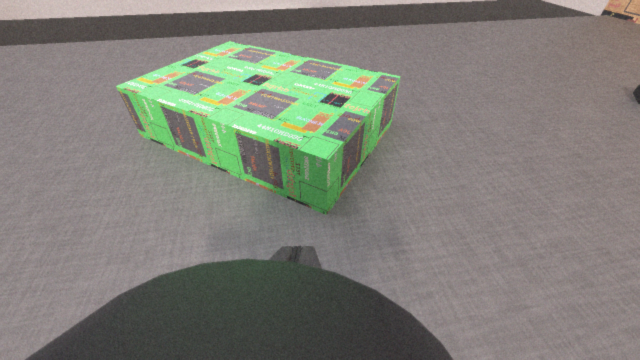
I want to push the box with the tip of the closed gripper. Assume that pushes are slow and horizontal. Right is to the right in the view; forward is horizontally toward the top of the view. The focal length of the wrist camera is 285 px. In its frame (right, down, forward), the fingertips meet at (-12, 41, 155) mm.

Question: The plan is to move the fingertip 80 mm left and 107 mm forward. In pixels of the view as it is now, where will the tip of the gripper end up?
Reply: (207, 141)

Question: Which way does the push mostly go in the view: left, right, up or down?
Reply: up

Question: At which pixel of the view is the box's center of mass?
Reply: (266, 107)

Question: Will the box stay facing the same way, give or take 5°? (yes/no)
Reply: no
